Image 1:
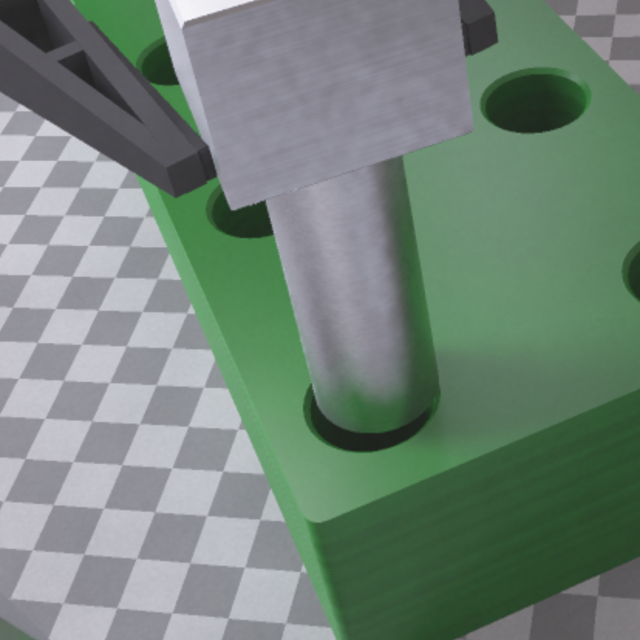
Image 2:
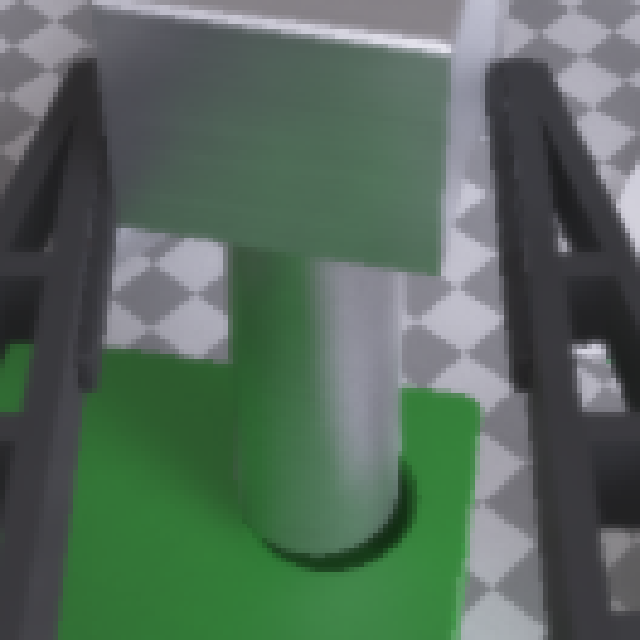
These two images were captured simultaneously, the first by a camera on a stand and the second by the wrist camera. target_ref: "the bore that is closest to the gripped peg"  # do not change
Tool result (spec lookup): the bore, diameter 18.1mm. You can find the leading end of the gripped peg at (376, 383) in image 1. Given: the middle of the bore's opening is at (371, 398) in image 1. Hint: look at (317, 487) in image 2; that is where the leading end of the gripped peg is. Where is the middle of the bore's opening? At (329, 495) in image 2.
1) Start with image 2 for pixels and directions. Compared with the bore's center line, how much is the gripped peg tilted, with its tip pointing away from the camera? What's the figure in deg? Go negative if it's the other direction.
-2

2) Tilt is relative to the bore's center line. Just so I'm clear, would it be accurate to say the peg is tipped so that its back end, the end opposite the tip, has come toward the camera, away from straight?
No
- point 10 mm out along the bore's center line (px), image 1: (360, 349)
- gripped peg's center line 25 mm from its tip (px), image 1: (350, 257)
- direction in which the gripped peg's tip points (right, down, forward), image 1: [0.13, 0.76, 0.64]
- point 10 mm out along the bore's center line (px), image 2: (329, 441)
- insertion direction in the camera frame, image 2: [0.00, 0.73, 0.68]
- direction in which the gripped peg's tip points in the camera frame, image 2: [0.00, 0.75, 0.66]
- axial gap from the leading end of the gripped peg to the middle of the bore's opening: 1.9 mm
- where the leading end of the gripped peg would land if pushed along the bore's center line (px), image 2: (317, 497)
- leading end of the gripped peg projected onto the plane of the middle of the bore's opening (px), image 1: (378, 392)

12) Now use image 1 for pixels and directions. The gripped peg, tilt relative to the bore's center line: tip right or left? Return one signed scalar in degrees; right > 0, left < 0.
-1

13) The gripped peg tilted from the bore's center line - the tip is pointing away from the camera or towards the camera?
away
